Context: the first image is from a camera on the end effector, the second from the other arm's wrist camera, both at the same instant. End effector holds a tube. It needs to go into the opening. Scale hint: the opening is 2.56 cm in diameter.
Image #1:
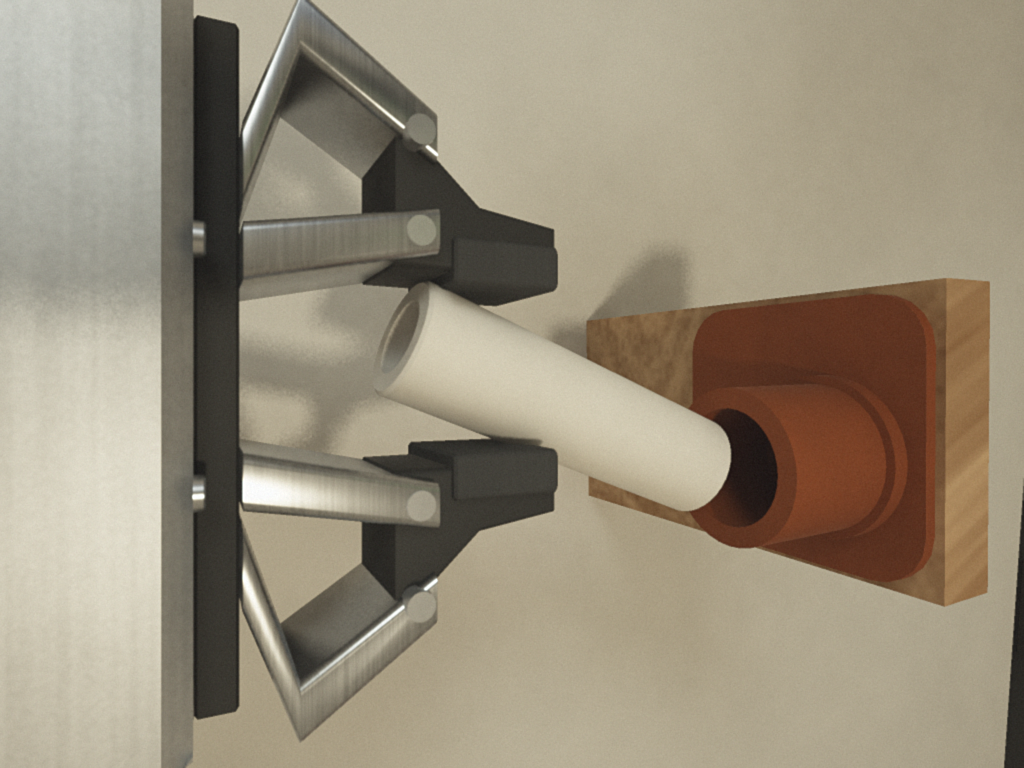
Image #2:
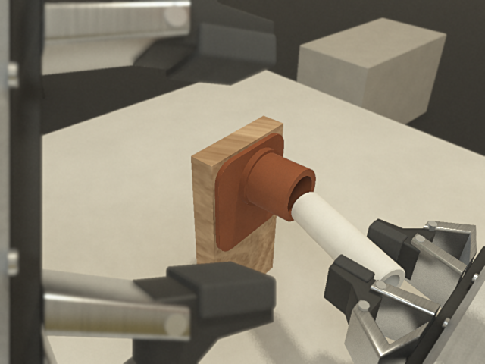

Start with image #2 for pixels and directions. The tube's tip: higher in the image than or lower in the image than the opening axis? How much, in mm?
Lower, 4.7 mm
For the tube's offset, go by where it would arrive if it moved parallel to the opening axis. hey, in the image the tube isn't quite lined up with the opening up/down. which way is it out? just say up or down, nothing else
down
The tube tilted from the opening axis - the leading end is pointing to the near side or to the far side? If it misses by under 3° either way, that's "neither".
Far side
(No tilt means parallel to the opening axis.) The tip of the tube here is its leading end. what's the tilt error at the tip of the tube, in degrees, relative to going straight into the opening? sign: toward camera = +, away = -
-19°
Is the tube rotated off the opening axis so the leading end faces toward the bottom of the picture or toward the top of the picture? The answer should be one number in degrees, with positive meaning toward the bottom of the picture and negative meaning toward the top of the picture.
-13
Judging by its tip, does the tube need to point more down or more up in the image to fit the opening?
down
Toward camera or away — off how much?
3.6 mm away from the camera.
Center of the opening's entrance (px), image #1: (728, 467)
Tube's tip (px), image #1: (691, 464)
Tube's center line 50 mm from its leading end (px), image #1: (505, 382)
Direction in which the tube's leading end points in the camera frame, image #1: [0.81, 0.36, 0.46]
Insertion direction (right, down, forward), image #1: [0.89, -0.03, 0.46]
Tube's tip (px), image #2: (306, 207)
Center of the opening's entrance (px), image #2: (300, 195)
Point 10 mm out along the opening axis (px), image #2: (314, 202)
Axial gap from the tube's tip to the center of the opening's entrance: 5.2 mm
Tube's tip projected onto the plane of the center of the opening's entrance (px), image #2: (298, 203)
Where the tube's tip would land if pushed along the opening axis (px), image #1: (708, 462)
